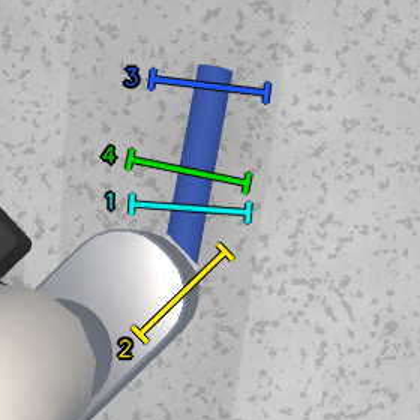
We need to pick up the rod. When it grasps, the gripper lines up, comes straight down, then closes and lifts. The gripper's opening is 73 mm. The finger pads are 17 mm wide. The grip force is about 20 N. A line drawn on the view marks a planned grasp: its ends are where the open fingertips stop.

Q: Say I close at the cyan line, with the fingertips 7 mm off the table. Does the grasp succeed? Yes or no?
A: Yes
